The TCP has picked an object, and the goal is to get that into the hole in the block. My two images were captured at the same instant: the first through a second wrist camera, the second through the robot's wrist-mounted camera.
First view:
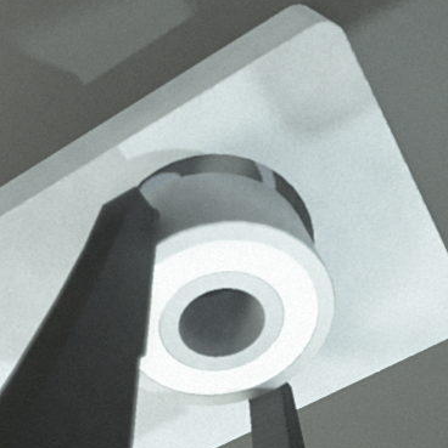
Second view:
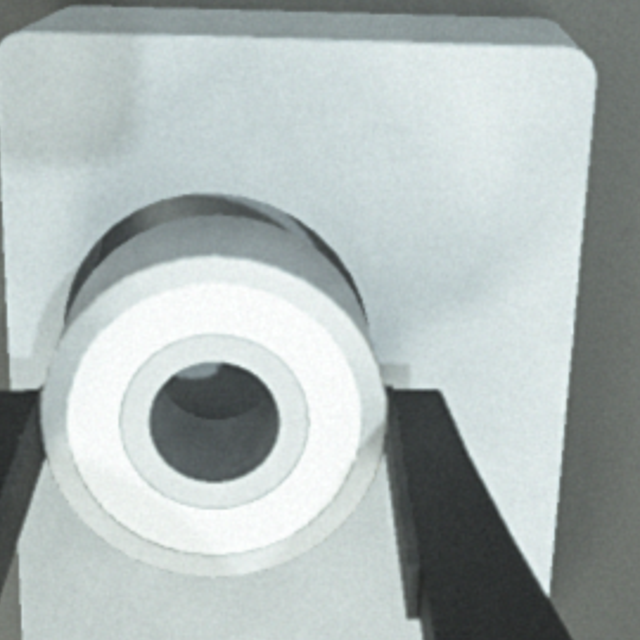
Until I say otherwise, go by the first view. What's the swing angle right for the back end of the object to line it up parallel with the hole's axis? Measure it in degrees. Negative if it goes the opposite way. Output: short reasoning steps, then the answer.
Leading end at (207, 266)
10 mm back along its center line: (214, 294)
If it were straight, that would be at (209, 291)
The difference has a component of 4.3 px right
At about 5.24 px/mm, that's 4.3 / 5.24 = 0.8 mm
Its back end leans asin(0.8 / 10) = 5° that way, so its leading end points left
Answer: -5
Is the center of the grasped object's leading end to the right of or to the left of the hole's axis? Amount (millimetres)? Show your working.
Leading end at (207, 266), hole at (212, 251)
Gap along the axis ≈ 3.3 mm
Pushed straight in, it lands at (206, 258)
Its miss has a component of 7.5 px left
Scale that way ≈ 4.8 px/mm
Offset = 7.5 / 4.8 = 1.6 mm
Answer: 1.6 mm left
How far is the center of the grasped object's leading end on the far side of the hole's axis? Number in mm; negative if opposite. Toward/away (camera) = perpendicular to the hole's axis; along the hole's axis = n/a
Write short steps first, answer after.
The first view: leading end at (207, 266), hole at (212, 251)
The second view: leading end at (216, 365), hole at (214, 341)
Let g be the gap along the axis, d the offset away from the first view's camera, and s the offset to the right in the first view
s ≈ -1.6 mm
In the first view it looks 2.8 mm out along the axis: 0.46 g + 0.89 d + 0.01 s = 2.8
In the second view it looks 1.3 mm across the axis (right is positive): 0.99 d + 0.1 s = 1.3
Solving: g = 3.3 mm, d = 1.5 mm
Answer: +1.5
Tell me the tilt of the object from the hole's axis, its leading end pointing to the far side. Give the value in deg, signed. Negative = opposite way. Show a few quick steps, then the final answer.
Leading end at (207, 266)
10 mm back along its center line: (214, 294)
If it were straight, that would be at (209, 291)
The difference has a component of 4.5 px to the far side
At about 4.48 px/mm, that's 4.5 / 4.48 = 1.0 mm
Its back end leans asin(1.0 / 10) = 6° that way, so its leading end points to the near side
Answer: -6
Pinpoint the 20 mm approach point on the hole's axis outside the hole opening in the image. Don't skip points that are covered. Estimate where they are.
(219, 302)
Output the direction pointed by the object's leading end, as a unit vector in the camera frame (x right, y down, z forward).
[-0.13, -0.54, 0.83]
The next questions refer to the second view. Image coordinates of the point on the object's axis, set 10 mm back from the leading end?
(215, 394)
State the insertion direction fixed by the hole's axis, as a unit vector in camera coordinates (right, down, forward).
[0.11, -0.28, 0.95]
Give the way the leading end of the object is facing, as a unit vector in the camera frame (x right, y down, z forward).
[-0.02, -0.25, 0.97]
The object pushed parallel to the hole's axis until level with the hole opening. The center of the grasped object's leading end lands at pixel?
(219, 355)
